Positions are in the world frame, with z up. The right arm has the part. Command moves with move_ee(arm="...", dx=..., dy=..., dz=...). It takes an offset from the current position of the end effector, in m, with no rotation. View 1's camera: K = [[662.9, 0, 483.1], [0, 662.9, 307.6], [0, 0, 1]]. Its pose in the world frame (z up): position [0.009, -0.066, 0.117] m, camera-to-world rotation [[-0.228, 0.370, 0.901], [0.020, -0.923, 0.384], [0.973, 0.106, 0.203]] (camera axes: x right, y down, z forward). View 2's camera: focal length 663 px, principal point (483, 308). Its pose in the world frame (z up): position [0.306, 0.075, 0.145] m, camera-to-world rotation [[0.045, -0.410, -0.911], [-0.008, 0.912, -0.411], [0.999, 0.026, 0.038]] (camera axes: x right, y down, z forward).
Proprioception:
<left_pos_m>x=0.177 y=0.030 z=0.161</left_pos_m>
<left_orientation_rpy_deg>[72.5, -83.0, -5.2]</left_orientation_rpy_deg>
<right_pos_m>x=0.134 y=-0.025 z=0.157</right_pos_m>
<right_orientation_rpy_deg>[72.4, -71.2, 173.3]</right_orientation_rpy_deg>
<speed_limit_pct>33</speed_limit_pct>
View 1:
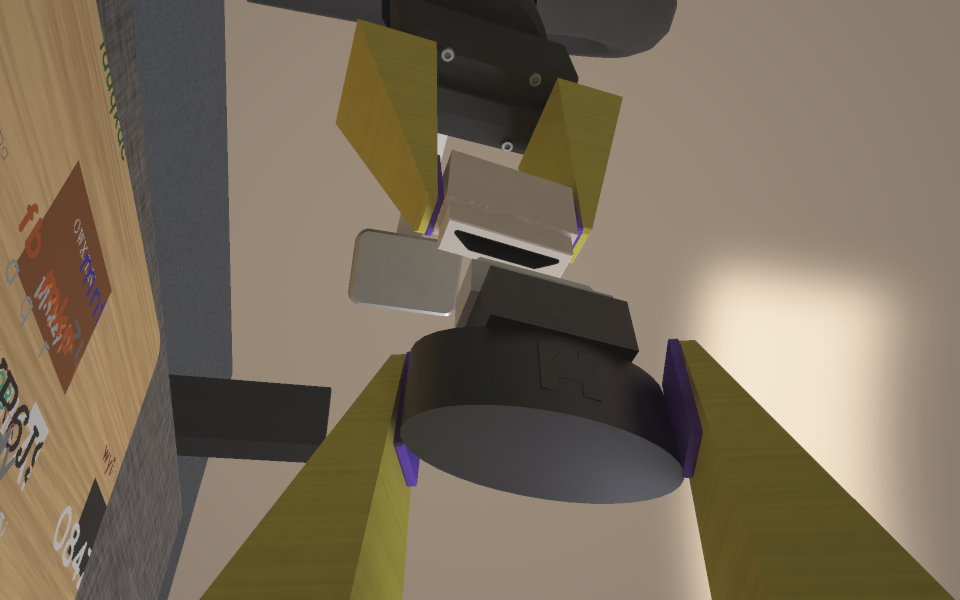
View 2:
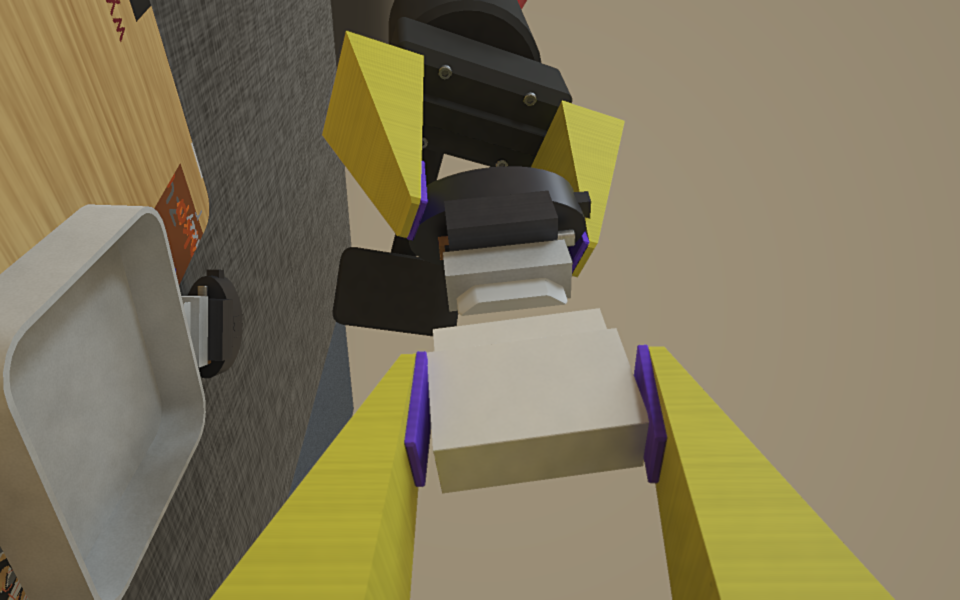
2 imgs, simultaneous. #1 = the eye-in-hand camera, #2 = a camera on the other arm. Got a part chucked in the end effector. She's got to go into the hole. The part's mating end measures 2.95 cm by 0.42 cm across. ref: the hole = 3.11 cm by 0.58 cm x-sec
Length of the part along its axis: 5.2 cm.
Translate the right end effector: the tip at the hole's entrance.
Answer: move_ee(arm="right", dx=0.022, dy=0.018, dz=-0.001)
